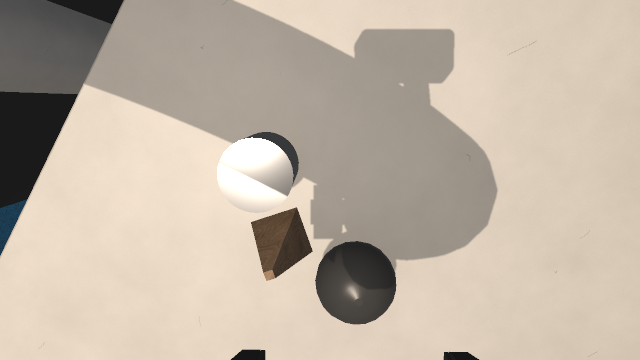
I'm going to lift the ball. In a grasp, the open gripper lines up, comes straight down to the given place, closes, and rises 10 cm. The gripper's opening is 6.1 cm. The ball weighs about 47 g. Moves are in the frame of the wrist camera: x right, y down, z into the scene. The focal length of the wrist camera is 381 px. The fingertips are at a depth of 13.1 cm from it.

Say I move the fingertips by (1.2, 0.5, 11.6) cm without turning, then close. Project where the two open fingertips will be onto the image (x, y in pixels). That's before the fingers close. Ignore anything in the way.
(309, 282) and (403, 282)

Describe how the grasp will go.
It's held firmly, and lifts cleanly.

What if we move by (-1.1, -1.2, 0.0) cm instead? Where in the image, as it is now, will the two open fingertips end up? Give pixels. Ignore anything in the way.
(235, 323) and (412, 324)

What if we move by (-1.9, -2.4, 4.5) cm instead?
(237, 261) and (369, 262)

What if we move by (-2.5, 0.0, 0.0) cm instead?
(192, 357) and (369, 359)

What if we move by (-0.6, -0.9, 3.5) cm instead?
(264, 299) and (404, 301)

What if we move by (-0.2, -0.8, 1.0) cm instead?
(264, 322) and (428, 324)

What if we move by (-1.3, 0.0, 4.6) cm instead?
(252, 311) and (383, 312)
